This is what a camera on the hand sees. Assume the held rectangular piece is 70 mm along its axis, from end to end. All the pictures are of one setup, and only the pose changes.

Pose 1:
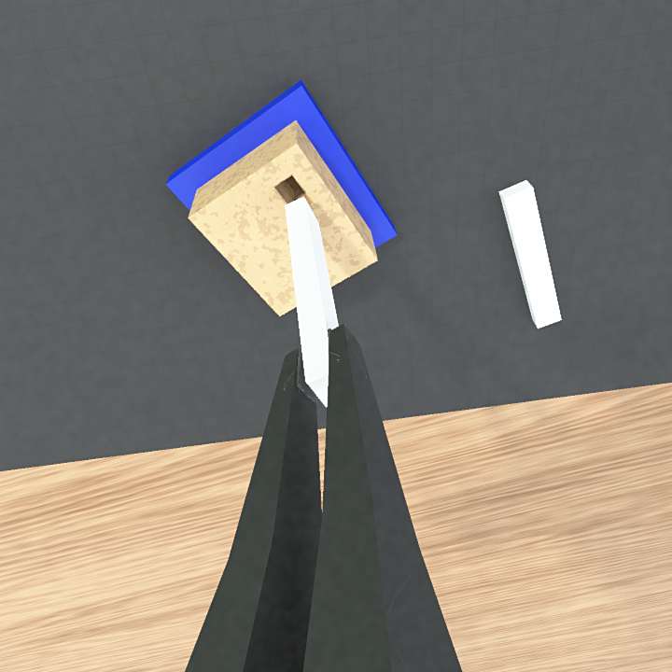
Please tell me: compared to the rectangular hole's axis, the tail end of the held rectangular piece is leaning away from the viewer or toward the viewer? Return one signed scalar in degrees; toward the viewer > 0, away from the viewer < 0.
-6

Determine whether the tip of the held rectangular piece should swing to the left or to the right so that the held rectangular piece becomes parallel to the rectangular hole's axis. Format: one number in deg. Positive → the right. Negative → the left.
4
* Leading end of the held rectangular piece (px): (302, 214)
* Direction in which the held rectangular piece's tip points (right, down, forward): [-0.13, -0.71, 0.69]

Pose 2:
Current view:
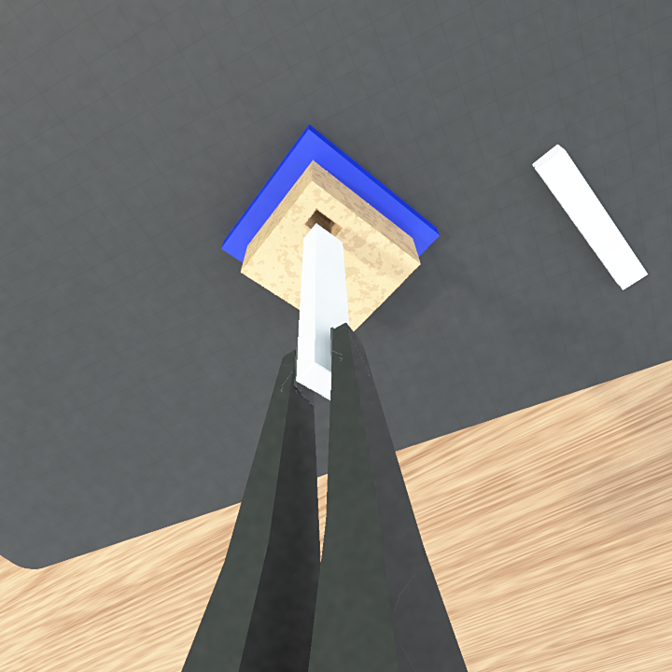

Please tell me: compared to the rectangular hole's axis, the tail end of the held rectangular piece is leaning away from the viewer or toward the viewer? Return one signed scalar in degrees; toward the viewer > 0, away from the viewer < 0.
0

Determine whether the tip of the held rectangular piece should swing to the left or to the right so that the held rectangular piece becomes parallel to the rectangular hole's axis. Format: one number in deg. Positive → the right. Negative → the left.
0
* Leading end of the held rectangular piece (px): (323, 240)
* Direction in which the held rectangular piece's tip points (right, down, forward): [-0.03, -0.59, 0.81]
